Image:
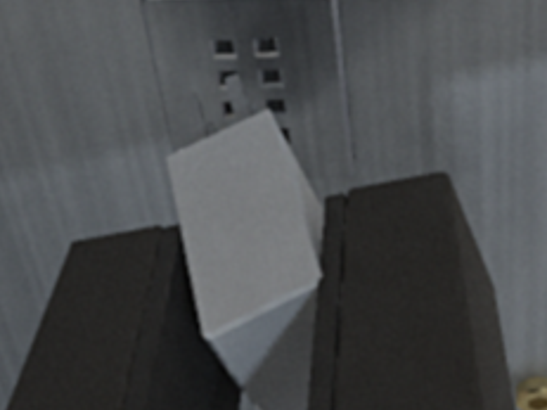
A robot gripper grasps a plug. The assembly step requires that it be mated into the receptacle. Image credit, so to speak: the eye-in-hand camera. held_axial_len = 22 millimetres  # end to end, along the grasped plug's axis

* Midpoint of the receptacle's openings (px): (251, 94)
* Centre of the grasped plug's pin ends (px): (235, 131)
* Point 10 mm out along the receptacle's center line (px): (237, 191)
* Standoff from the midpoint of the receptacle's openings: 3.9 mm
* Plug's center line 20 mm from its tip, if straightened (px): (199, 364)
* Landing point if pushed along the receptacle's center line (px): (241, 95)
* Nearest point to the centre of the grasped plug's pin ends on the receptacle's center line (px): (246, 130)
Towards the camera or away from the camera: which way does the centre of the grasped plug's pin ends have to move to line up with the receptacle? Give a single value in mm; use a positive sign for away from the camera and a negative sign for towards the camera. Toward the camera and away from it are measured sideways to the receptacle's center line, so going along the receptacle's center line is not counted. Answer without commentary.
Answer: -0.3
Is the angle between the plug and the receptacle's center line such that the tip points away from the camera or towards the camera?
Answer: Away
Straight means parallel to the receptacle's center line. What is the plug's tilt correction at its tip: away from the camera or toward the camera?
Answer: The tip needs 5° toward the camera.
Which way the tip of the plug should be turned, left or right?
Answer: It should be turned to the right.
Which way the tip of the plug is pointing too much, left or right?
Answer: It points too much to the left.
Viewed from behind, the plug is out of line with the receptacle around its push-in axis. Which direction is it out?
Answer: Counterclockwise
